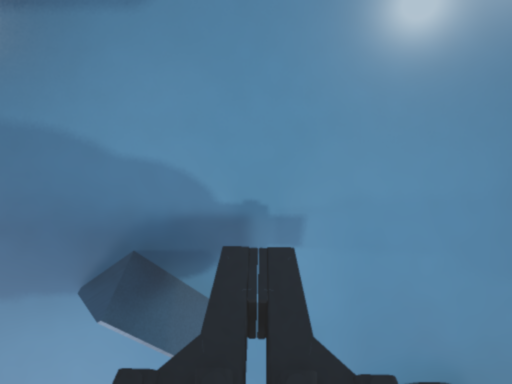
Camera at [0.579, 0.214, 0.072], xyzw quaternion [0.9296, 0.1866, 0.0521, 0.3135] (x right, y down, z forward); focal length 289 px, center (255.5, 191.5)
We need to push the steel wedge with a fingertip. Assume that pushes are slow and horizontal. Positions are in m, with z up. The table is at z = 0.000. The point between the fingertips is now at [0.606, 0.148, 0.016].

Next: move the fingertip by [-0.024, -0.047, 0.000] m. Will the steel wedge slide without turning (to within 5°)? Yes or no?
Yes

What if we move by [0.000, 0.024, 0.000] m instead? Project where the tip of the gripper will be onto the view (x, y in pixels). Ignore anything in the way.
[294, 211]

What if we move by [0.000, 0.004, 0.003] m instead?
[263, 267]

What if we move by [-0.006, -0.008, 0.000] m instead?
[231, 277]
